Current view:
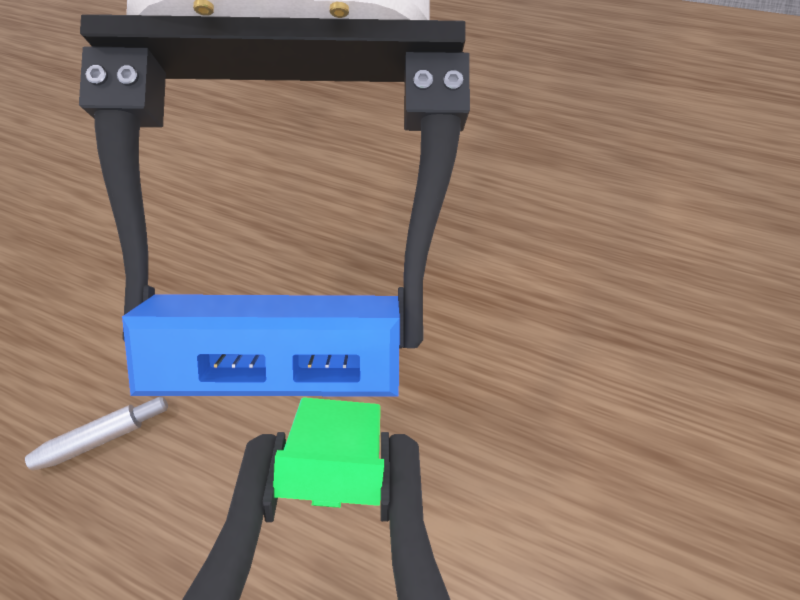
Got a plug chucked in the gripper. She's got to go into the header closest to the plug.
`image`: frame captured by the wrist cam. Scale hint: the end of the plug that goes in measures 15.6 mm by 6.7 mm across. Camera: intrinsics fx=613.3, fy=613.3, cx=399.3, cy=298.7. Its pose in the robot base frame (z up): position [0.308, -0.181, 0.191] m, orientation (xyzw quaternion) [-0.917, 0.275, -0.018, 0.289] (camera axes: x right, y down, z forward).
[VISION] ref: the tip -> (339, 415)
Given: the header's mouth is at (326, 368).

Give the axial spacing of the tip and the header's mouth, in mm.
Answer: 25.6 mm
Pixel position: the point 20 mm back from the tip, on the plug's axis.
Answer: (330, 468)
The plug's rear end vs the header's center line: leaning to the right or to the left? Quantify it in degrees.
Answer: 0°
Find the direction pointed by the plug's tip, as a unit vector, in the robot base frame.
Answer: [0.29, 0.68, -0.67]
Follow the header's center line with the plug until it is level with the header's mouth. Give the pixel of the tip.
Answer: (347, 368)
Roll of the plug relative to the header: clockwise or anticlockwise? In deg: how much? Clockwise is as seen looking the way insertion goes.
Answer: Clockwise, 5°
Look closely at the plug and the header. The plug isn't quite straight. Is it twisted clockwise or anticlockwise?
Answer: clockwise
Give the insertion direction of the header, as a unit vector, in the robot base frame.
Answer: [0.29, 0.69, -0.67]
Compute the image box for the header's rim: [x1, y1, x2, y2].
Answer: [292, 354, 360, 382]
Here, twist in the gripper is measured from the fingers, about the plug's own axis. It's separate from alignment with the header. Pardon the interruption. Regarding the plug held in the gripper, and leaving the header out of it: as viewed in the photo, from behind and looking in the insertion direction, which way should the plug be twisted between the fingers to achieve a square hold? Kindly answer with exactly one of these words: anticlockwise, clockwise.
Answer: anticlockwise
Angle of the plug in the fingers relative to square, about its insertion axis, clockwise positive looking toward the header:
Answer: +5°
